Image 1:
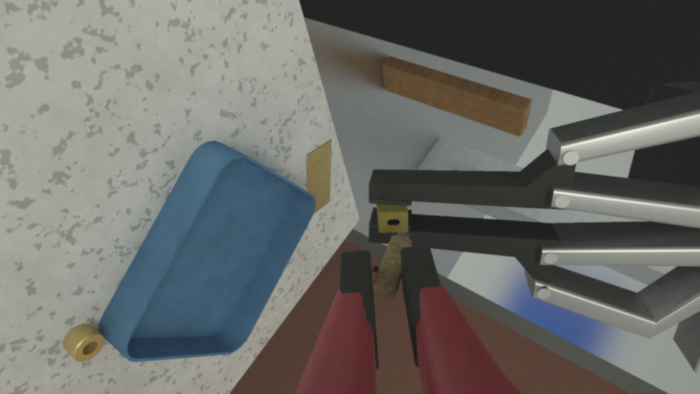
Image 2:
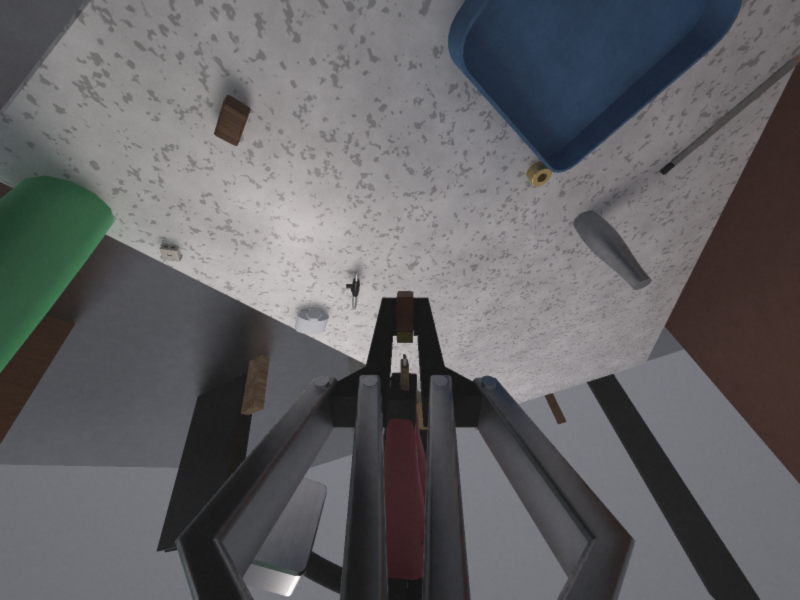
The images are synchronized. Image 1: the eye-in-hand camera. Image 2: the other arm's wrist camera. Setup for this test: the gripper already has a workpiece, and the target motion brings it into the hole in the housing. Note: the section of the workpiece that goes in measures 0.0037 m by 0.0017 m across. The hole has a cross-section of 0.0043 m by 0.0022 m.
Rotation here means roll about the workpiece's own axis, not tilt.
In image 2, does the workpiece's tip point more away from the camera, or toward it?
toward
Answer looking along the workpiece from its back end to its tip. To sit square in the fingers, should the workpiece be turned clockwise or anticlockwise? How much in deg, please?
12° anticlockwise
